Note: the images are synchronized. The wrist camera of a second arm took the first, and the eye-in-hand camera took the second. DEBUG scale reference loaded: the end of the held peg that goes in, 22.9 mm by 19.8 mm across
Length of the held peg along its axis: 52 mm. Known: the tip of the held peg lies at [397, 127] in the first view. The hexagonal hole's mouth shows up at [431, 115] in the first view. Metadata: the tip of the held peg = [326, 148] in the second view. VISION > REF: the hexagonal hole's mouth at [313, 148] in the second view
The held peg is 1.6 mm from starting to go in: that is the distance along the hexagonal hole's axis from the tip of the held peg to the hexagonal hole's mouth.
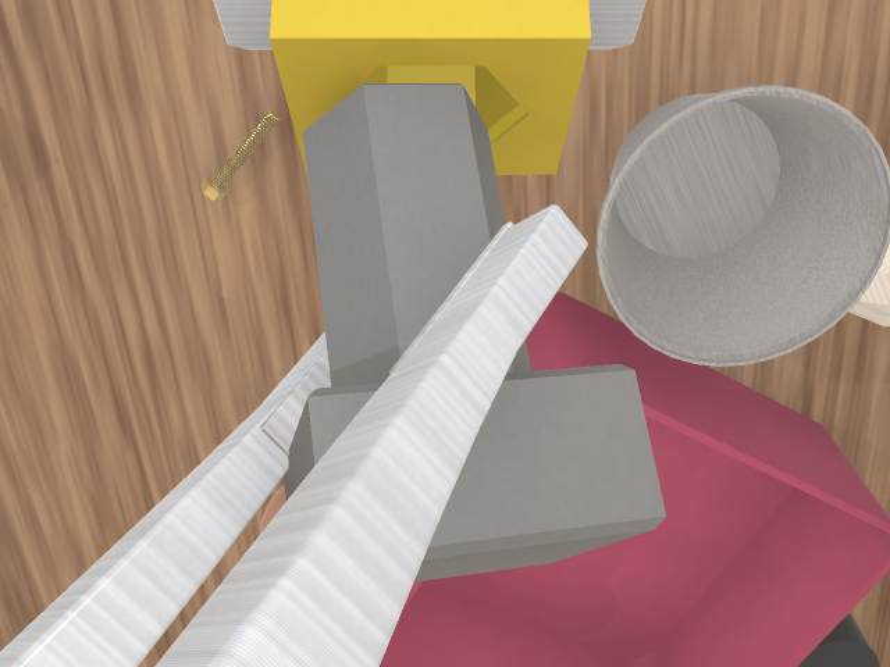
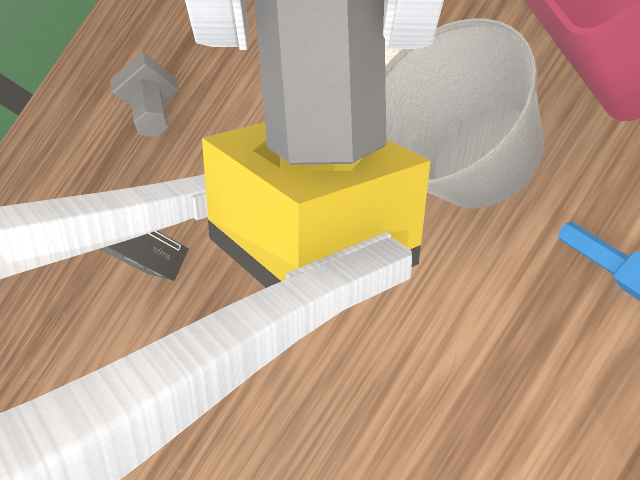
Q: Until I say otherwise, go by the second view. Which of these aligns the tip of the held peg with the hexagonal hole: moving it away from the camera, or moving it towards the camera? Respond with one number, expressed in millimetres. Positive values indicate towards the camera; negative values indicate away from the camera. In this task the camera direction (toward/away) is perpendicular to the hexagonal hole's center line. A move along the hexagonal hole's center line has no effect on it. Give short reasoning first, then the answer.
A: The second view: tip at [326, 148], hexagonal hole at [313, 148]
The first view: tip at [397, 127], hexagonal hole at [431, 115]
Let g be the gap along the axis, d the offset away from the second view's camera, and s the offset to the right in the second view
s ≈ 2.5 mm
In the second view it looks 0.1 mm out along the axis: 0.91 g + 0.4 d = 0.1
In the first view it looks -4.1 mm across the axis (right is positive): 0.8 d - 0.6 s = -4.1
Solving: g = 1.5 mm, d = -3.2 mm
Answer: -3.2
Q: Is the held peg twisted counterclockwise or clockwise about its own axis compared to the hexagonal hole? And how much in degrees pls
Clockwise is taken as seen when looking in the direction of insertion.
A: Clockwise, 13°
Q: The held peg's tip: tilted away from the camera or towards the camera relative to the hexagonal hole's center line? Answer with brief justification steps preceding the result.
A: Tip at [326, 148]
20 mm back along its center line: [320, 41]
If it were straight, that would be at [329, 43]
The difference has a component of 3.5 px away from the camera
At about 1.55 px/mm, that's 3.5 / 1.55 = 2.3 mm
Its back end leans asin(2.3 / 20) = 7° that way, so its tip points towards the camera
Answer: Towards
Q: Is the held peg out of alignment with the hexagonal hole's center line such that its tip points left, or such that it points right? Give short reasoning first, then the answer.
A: Tip at [326, 148]
20 mm back along its center line: [320, 41]
If it were straight, that would be at [329, 43]
The difference has a component of 8.5 px left
At about 5.62 px/mm, that's 8.5 / 5.62 = 1.5 mm
Its back end leans asin(1.5 / 20) = 4° that way, so its tip points right
Answer: Right
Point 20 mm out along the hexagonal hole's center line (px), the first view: [432, 268]
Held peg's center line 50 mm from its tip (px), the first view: [459, 545]
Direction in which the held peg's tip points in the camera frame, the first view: [-0.15, -0.94, 0.30]
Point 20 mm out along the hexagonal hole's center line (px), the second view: [314, 47]
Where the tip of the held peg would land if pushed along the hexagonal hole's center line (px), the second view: [326, 156]
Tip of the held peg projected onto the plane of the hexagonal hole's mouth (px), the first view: [397, 115]
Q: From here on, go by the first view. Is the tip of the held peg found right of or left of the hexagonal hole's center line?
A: Left
